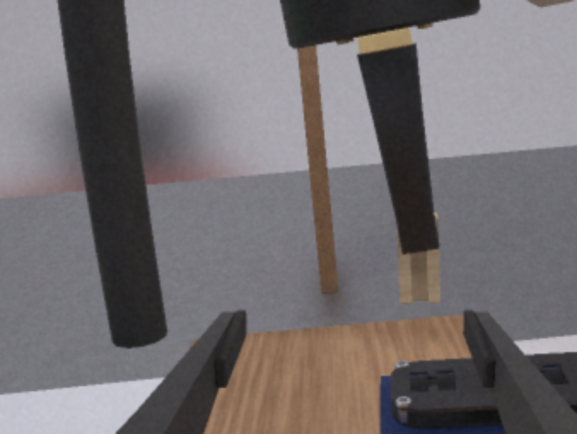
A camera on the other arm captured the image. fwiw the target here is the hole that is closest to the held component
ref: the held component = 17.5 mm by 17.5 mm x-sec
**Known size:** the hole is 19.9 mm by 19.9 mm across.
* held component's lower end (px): (419, 299)
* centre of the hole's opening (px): (432, 380)
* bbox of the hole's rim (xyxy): [410, 369, 456, 391]
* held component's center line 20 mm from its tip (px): (418, 255)
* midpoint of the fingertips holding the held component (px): (419, 241)
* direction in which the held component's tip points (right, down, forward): [0.05, 0.98, 0.17]
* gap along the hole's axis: 39.4 mm
